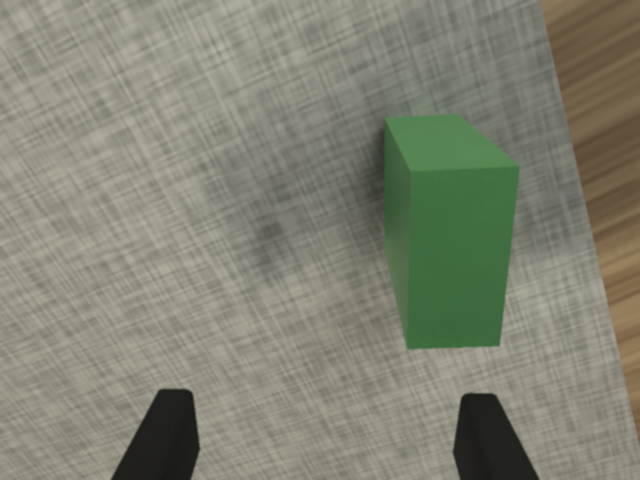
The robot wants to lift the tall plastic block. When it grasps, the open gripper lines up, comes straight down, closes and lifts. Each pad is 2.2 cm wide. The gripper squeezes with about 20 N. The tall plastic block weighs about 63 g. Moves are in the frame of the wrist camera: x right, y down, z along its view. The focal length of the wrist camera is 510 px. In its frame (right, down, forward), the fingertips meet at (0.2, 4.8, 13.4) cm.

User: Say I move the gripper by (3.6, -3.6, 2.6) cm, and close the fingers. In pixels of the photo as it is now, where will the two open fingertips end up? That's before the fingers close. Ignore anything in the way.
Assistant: (330, 279) and (547, 282)

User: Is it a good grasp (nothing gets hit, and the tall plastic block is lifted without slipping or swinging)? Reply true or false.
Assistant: true

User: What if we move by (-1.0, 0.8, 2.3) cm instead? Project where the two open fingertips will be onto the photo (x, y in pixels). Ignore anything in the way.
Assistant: (184, 422) and (404, 425)

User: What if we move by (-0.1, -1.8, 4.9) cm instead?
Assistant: (226, 322) and (416, 325)
